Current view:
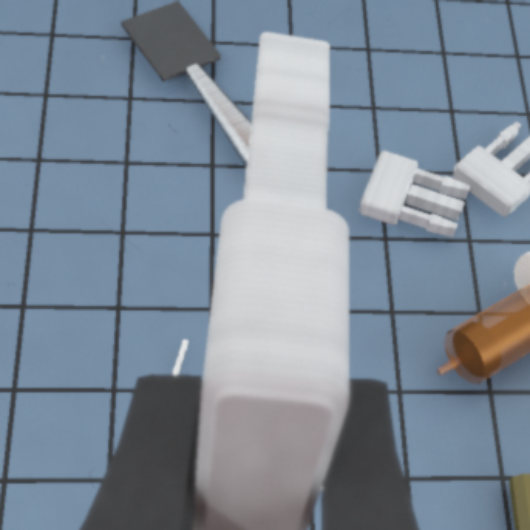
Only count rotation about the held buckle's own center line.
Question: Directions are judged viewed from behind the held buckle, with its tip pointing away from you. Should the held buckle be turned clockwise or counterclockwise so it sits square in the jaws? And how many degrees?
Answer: Counterclockwise, 9 deg
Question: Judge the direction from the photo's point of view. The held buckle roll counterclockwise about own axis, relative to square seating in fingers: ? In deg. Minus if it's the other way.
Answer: -9
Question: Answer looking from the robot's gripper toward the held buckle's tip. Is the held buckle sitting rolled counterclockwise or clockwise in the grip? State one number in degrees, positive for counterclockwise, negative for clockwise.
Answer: -9
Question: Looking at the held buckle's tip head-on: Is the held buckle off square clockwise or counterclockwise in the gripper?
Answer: Counterclockwise
